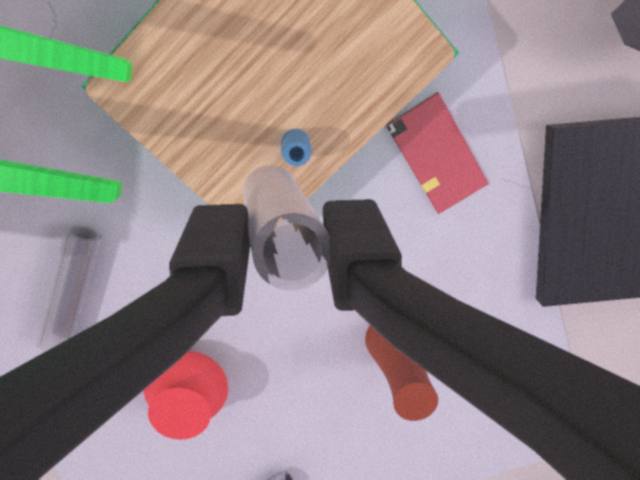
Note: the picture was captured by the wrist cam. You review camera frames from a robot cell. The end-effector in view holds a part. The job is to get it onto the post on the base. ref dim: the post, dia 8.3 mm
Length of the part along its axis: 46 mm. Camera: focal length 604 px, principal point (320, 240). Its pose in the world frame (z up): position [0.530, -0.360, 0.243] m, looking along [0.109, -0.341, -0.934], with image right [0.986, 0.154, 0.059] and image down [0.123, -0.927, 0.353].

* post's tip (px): (296, 154)
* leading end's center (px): (269, 191)
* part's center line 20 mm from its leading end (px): (277, 212)
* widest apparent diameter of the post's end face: 25 px
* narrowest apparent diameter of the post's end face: 24 px
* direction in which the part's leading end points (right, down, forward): [-0.15, -0.27, 0.95]
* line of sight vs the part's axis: 12°

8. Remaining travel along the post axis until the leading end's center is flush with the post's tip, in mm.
Unclear from nearly end-on: about 23 to 40 mm. A look from the side would settle it.
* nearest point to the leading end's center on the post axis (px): (299, 182)
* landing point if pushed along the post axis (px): (271, 161)

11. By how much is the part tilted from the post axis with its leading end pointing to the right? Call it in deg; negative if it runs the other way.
-5

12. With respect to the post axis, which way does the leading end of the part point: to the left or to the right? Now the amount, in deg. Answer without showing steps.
5° left

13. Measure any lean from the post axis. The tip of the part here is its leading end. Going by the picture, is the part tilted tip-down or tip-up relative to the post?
tip-down

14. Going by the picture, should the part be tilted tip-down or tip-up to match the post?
tip-up

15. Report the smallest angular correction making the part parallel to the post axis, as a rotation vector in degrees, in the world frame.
[6, -5, 0]

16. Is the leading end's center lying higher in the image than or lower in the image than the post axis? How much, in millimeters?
1.9 mm lower

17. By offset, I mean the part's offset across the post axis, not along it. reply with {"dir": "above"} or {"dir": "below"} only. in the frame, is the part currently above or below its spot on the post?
{"dir": "below"}

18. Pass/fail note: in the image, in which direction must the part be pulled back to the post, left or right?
Right

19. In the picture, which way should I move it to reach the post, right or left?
right

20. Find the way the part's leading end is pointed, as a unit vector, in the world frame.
[-0.08, -0.10, -0.99]
